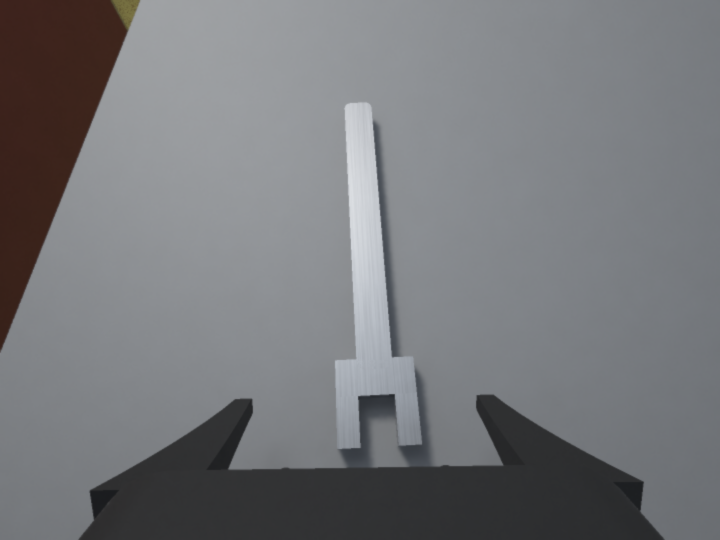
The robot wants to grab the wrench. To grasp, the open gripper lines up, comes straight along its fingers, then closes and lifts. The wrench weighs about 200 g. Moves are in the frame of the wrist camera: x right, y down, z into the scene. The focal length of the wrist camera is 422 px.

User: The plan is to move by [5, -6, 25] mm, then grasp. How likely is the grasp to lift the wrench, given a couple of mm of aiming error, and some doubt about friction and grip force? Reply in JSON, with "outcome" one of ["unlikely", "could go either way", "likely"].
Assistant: {"outcome": "likely"}

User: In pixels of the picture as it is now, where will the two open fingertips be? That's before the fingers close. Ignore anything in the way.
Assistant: [279, 371] and [471, 367]

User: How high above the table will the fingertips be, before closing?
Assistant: 7 mm
